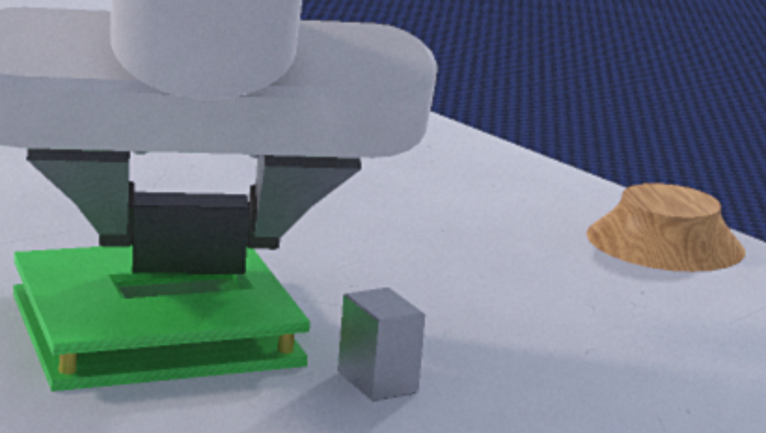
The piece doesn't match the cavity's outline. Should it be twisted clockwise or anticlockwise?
anticlockwise
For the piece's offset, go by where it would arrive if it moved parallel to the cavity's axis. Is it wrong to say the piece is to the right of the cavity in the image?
No
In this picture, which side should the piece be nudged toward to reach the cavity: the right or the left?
It should be nudged toward the left.
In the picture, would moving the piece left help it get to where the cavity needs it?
Yes
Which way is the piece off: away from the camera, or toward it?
away
